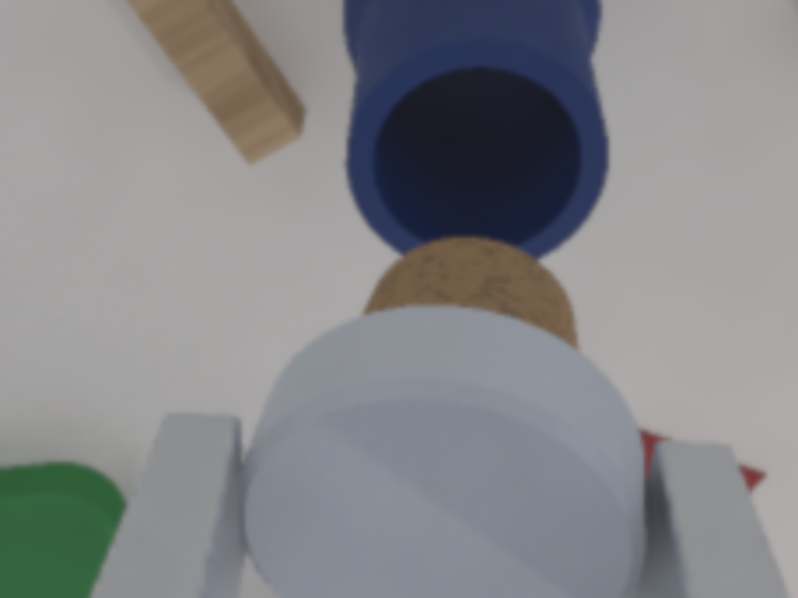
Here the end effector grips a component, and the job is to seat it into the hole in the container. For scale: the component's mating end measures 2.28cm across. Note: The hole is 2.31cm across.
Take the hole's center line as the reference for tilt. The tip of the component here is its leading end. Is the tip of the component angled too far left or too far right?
Too far right

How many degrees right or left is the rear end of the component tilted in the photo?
6.4° left.

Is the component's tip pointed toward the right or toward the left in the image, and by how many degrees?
Toward the right, 6.4°

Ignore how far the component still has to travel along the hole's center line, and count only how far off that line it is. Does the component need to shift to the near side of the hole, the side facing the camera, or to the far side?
near

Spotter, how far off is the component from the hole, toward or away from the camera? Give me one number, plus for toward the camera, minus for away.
-2.8 mm

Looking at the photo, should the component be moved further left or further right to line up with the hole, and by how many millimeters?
Further right, 1.2 mm
